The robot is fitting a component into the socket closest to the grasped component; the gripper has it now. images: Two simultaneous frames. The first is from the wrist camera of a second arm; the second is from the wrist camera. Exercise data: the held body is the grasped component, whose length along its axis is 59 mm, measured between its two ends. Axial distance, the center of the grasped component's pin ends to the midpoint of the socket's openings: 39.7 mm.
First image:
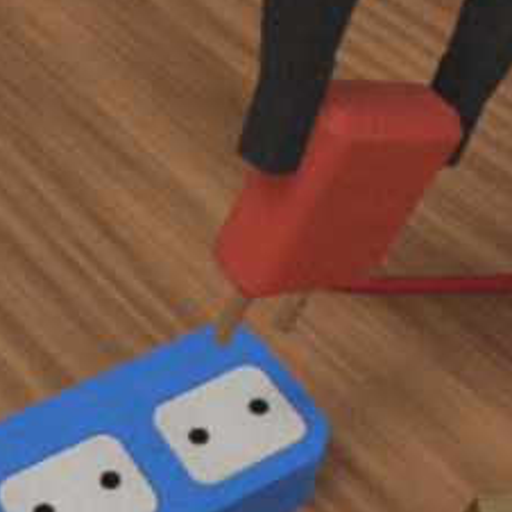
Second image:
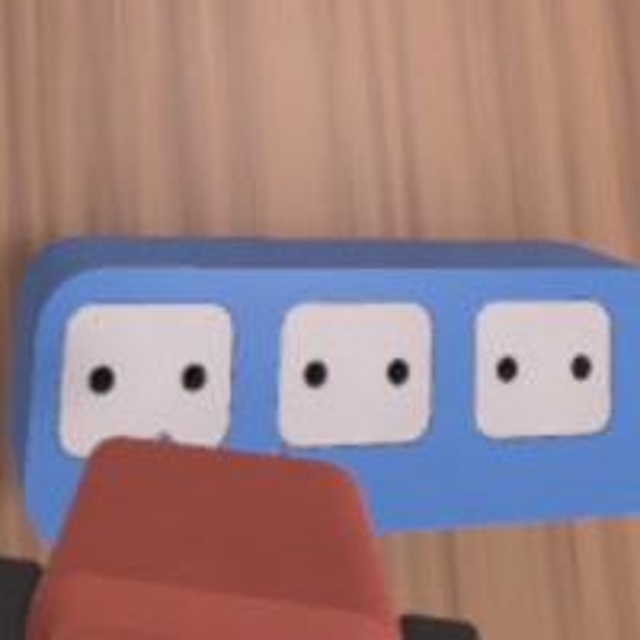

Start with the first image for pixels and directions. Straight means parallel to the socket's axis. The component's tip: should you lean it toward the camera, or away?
away

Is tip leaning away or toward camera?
toward

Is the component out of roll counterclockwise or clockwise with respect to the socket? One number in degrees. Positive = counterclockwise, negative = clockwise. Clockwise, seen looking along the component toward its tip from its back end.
0

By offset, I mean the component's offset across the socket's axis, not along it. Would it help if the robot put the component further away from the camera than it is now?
Yes

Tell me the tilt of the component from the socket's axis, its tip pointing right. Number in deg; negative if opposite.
-17

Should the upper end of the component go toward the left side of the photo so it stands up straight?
Yes
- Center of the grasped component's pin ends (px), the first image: (250, 334)
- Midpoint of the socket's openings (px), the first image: (229, 421)
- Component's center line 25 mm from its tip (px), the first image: (301, 246)
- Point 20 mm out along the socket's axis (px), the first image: (236, 374)
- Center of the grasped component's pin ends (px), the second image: (222, 453)
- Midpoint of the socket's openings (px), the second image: (148, 378)
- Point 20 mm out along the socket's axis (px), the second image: (178, 423)
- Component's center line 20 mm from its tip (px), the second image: (220, 514)
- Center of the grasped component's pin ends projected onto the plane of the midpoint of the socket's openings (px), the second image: (153, 359)
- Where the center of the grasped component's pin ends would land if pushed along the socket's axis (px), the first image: (233, 432)
